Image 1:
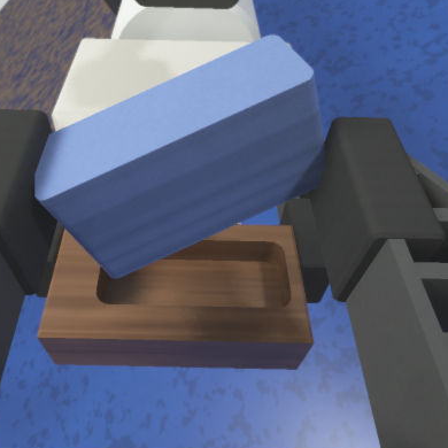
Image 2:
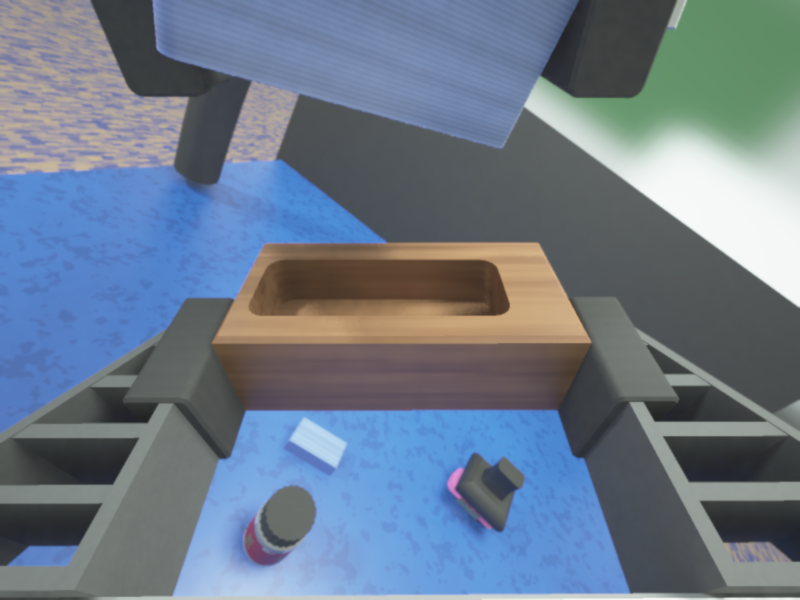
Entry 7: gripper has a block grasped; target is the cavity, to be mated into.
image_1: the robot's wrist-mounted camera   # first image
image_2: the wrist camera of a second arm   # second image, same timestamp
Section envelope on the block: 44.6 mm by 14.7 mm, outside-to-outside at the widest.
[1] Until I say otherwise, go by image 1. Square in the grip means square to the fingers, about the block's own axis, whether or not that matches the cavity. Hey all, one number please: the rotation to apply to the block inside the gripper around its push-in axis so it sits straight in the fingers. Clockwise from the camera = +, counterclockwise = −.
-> 18°
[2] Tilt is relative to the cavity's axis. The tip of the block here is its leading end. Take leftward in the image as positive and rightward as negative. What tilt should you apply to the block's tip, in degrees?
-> 19°
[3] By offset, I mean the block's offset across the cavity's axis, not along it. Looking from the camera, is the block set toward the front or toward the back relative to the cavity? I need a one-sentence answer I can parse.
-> It is set toward the front.
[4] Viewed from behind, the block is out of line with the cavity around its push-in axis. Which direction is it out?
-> Counterclockwise
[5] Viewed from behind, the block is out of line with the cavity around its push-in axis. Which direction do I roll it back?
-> Clockwise
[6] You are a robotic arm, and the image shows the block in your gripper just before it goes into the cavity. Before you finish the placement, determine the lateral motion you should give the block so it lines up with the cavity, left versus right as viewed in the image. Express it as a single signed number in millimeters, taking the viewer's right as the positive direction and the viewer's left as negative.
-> -2.3 mm
